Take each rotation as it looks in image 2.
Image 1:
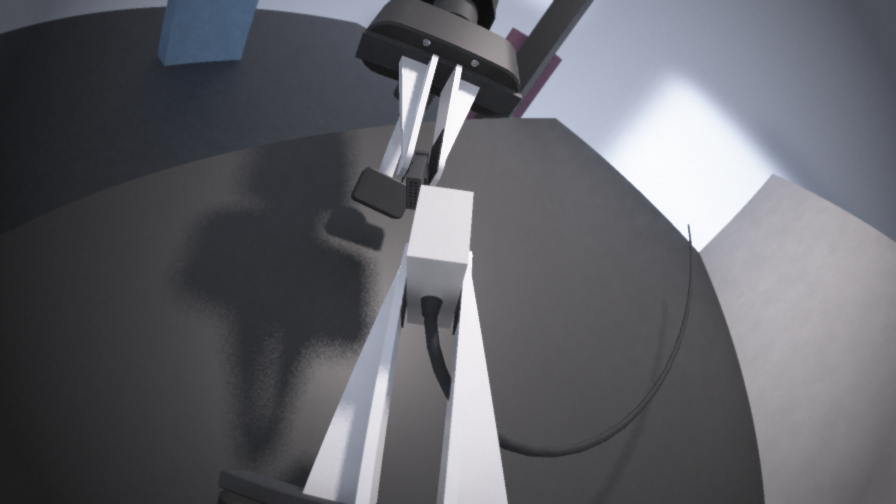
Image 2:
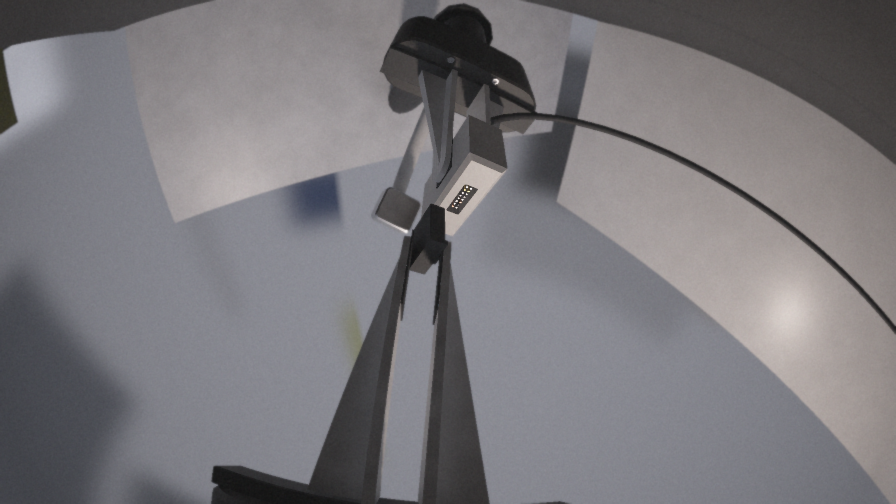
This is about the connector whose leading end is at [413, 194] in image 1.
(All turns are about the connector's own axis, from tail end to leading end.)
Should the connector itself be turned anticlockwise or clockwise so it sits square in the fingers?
anticlockwise
